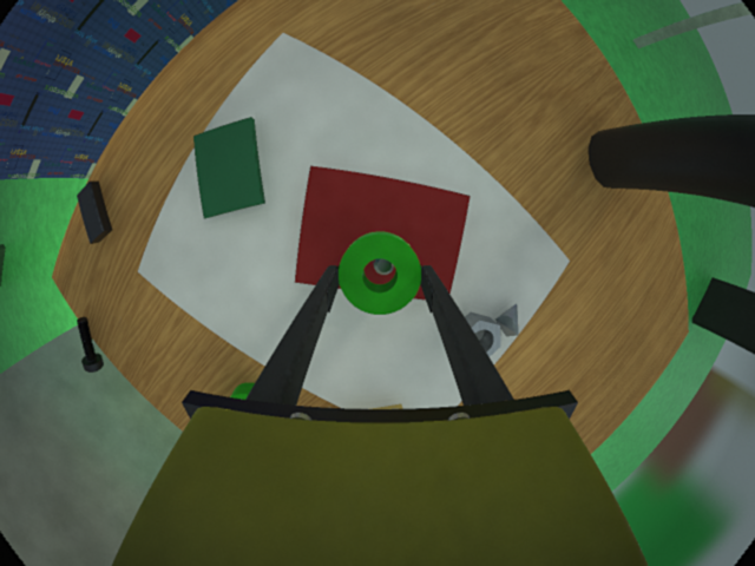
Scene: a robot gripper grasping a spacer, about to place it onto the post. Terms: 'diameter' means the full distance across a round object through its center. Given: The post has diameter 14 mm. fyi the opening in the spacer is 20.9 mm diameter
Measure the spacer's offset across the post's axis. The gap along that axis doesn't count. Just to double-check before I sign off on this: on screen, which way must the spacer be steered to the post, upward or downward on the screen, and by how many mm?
Upward, 1.5 mm
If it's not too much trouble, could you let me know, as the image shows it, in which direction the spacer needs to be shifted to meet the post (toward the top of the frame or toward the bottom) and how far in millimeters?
Toward the top of the frame, 1.5 mm
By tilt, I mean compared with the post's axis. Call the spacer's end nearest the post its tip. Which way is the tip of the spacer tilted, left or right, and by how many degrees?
Right, 6 degrees
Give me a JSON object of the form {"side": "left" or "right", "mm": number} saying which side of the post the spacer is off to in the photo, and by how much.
{"side": "left", "mm": 3.7}
